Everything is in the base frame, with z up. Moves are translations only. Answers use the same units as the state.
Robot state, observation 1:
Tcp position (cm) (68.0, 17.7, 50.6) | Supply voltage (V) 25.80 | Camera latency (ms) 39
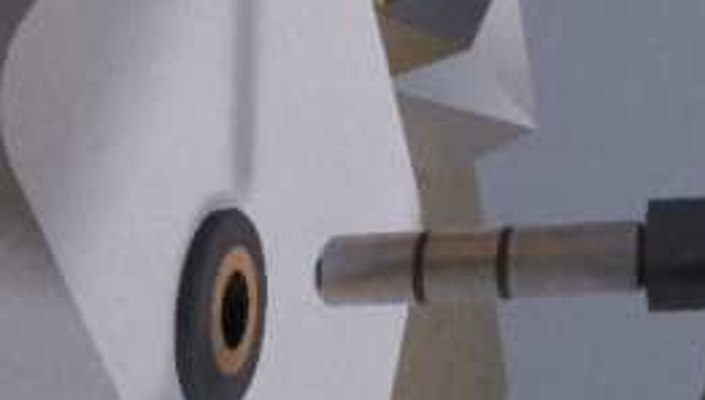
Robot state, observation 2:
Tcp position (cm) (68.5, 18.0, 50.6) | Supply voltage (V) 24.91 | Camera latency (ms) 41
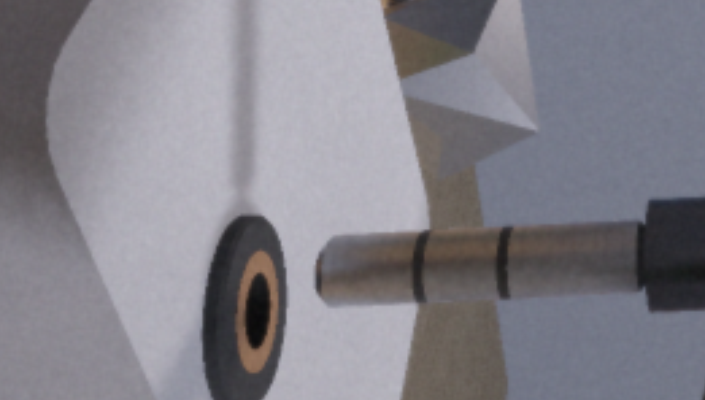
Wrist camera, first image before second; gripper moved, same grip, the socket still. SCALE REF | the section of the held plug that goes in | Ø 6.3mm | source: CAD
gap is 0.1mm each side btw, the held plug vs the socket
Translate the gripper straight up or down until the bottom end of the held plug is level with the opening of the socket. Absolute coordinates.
(68.5, 18.0, 50.0)
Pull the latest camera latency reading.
41 ms
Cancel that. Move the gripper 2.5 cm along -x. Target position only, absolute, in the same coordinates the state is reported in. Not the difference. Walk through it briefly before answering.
Now at (68.5, 18.0, 50.6)
Move by (-2.5, 0.0, 0.0)
x: 68.5 - 2.5 = 66.0
y: 18.0 + 0.0 = 18.0
z: 50.6 + 0.0 = 50.6
Final answer: (66.0, 18.0, 50.6)
